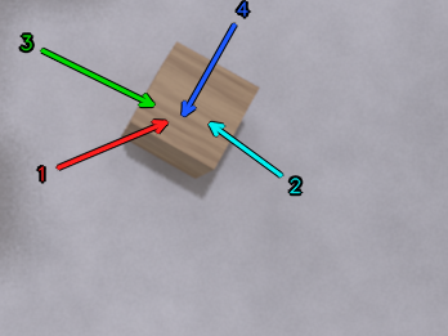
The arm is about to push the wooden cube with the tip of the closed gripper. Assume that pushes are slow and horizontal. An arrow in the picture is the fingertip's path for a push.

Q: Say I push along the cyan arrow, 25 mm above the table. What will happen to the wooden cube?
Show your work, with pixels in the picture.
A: The push goes from [280, 175] to [211, 124].
In the picture, it goes mostly left.
The center of mass is at [186, 113]. Projected to the push's height, it's at [190, 109].
The push's line passes through the center of mass.
Pushing left, through the center of mass, slides it with almost no turn.
Answer: It slides along with almost no turn.
